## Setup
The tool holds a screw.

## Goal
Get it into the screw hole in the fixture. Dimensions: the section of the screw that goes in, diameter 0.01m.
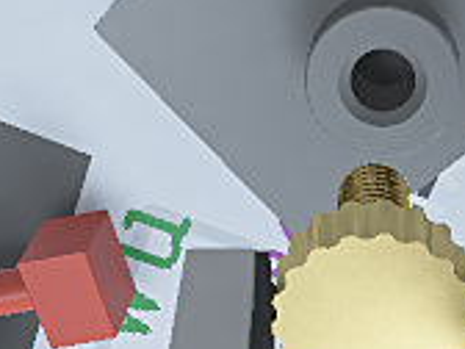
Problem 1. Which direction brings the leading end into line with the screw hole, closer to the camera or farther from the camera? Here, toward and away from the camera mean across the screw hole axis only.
farther
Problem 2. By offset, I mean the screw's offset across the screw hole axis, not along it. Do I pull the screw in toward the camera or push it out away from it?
Push it out away from the camera, 0.8 mm.
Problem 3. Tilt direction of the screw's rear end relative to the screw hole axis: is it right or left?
right
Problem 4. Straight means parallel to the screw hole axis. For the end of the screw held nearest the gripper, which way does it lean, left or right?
right
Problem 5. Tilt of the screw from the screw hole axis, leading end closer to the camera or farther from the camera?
closer
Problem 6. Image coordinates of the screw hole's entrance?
(382, 84)
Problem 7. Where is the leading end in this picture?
(374, 193)
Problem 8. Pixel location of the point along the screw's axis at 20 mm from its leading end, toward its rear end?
(374, 272)
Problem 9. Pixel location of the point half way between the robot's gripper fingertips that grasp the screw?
(373, 281)
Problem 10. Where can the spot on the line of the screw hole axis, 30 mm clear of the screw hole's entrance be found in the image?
(377, 150)
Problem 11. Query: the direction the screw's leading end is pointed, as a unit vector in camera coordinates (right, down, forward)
[0.00, -0.59, 0.81]
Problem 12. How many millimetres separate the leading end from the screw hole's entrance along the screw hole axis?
47.8 mm
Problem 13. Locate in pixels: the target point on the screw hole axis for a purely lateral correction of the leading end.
(374, 199)
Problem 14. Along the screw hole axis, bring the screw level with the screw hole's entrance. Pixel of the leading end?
(382, 79)
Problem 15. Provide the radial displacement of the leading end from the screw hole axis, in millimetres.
0.8
